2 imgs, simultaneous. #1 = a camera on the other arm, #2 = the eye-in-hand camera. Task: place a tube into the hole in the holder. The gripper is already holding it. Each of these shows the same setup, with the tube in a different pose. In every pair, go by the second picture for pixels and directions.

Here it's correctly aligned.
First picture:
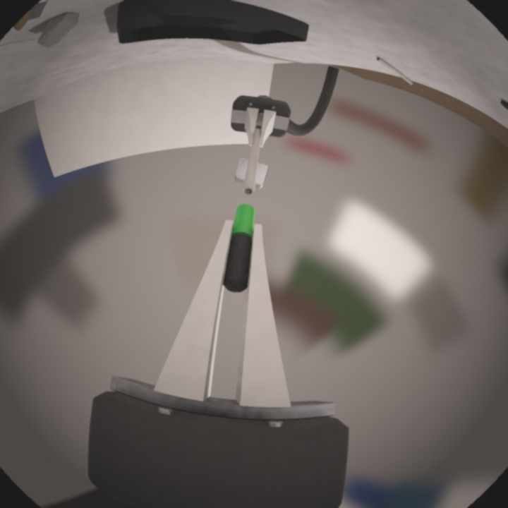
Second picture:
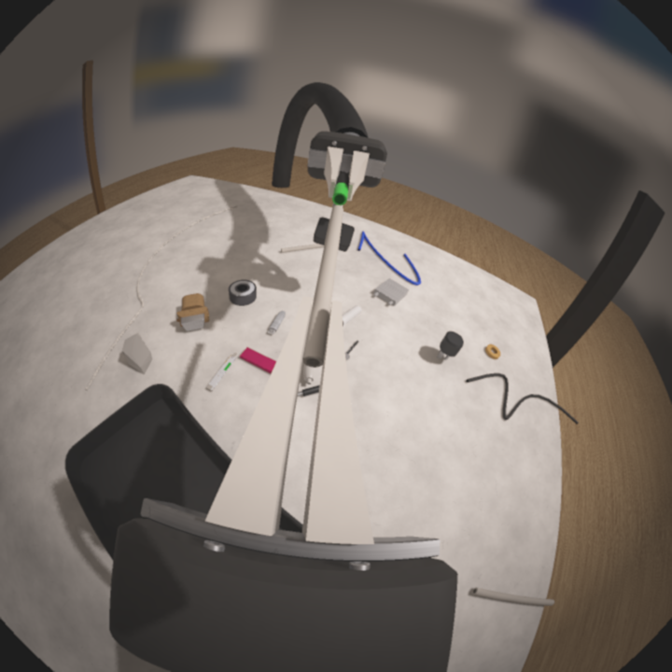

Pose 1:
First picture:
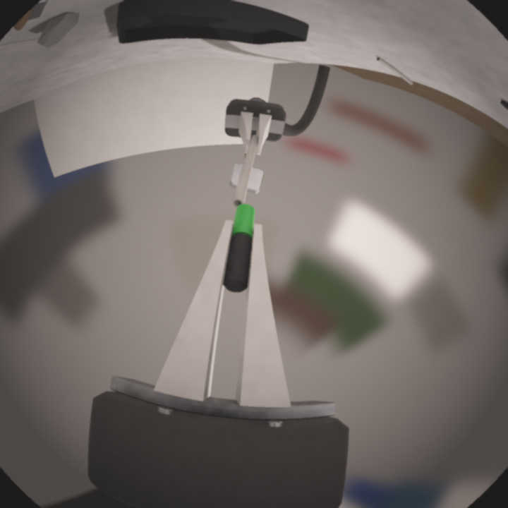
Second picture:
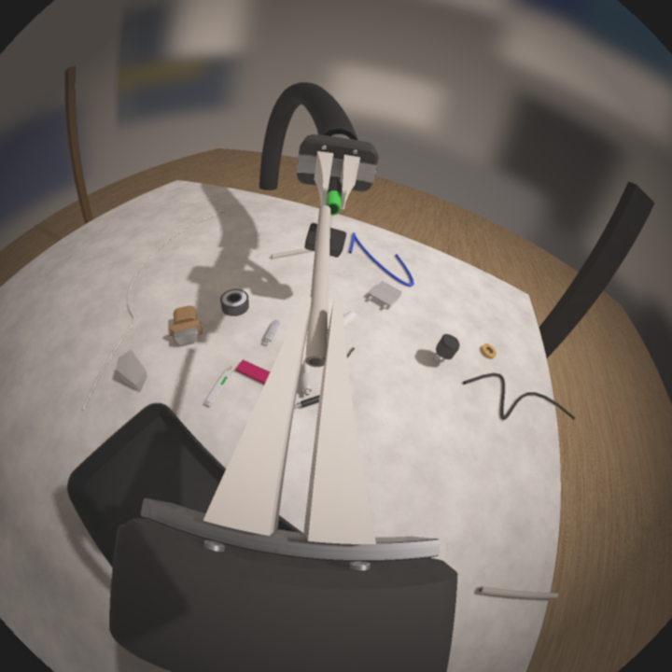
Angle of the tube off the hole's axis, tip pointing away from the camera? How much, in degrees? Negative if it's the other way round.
1
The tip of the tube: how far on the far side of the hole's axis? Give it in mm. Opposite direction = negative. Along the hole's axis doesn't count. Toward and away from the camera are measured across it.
-2.8
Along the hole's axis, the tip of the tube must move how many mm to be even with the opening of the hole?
9.4 mm
